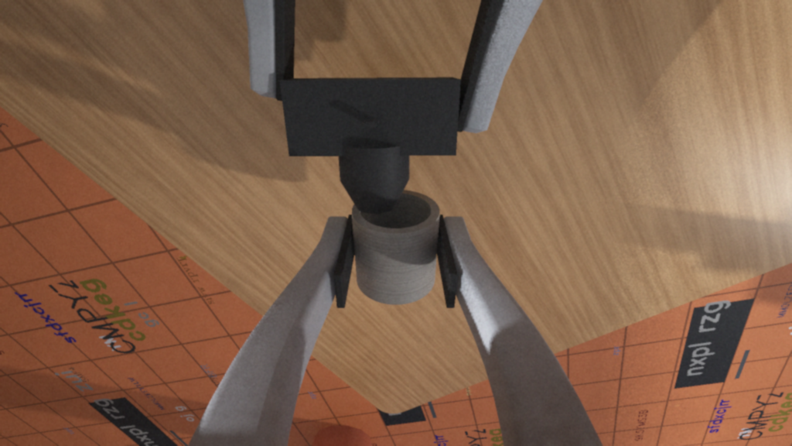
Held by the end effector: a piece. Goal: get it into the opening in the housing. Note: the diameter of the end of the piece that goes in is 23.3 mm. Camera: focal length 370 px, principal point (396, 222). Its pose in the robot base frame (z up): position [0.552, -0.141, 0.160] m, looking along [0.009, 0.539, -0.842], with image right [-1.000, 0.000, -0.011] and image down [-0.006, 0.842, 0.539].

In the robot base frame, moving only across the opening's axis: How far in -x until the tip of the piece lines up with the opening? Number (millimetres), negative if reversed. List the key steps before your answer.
Move right ≈ 7.0 mm, along [-1.00, 0.00, -0.04]
Move away from the camera ≈ -0.2 mm, along [0.04, 0.01, -1.00]
x: 7.0 × -1.0 + -0.2 × 0.04 = -7.0 mm
=> 7.0

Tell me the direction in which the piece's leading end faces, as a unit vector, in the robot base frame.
[-0.01, 0.99, 0.16]

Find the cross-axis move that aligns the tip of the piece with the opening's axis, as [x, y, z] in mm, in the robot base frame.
[-7.0, 0.0, -0.1]

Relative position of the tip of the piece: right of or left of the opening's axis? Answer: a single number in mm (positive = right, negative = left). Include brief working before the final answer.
Leading end at (375, 206), opening at (395, 209)
Gap along the axis ≈ 1.1 mm
Pushed straight in, it lands at (375, 209)
Its miss has a component of 20.0 px left
Scale that way ≈ 2.86 px/mm
Offset = 20.0 / 2.86 = 7.0 mm
=> -7.0

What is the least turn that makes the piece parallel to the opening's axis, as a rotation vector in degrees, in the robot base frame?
[-8, 0, 0]

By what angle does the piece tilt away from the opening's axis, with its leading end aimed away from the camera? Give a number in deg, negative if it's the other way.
-8

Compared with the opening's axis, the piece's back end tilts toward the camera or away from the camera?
Away

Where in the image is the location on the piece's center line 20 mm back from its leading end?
(373, 149)

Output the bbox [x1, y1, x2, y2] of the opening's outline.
[360, 193, 431, 228]

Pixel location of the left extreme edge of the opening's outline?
(360, 209)

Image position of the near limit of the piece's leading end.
(375, 213)

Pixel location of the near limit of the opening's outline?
(396, 228)

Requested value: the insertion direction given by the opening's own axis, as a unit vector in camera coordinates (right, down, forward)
[0.00, 0.85, 0.53]
